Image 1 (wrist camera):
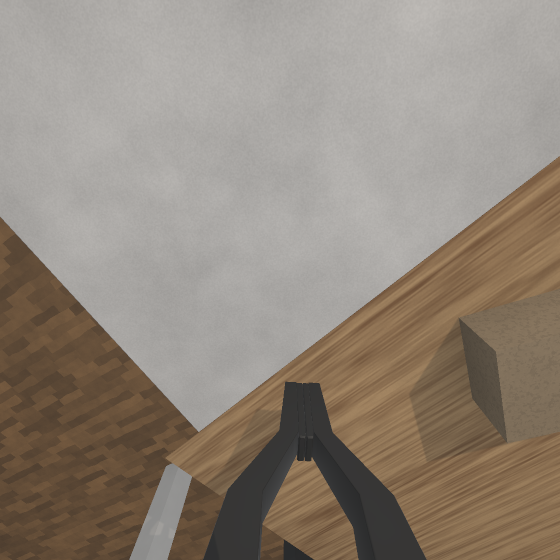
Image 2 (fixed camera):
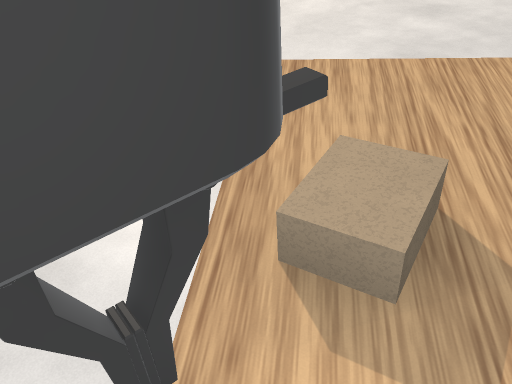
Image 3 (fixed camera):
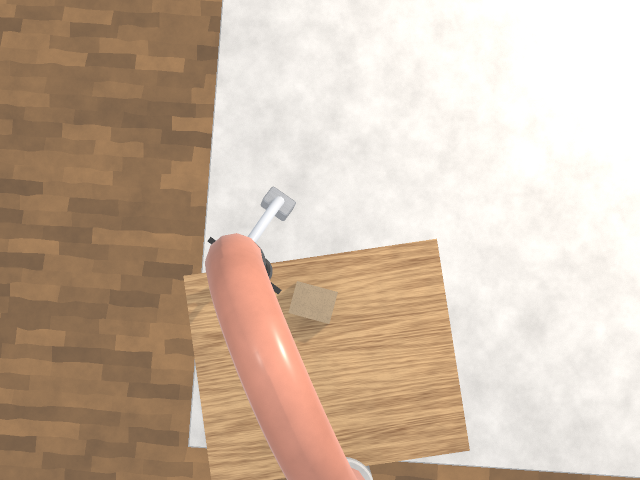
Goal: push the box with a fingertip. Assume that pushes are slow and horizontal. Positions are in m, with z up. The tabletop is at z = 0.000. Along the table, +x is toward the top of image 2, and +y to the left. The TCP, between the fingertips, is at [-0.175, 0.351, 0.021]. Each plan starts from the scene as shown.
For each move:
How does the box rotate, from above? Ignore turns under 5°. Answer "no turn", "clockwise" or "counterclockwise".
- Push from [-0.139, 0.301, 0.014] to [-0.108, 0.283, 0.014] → no turn
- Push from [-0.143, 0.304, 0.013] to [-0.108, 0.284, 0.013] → no turn
